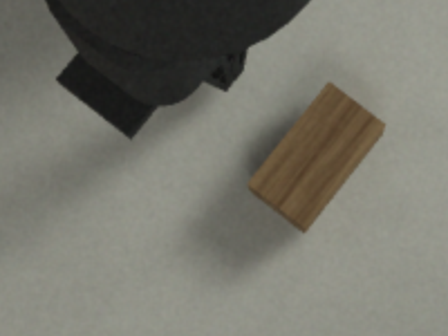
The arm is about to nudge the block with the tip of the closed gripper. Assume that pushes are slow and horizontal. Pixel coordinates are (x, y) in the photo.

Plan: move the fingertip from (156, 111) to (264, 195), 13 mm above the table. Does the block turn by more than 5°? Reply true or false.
true
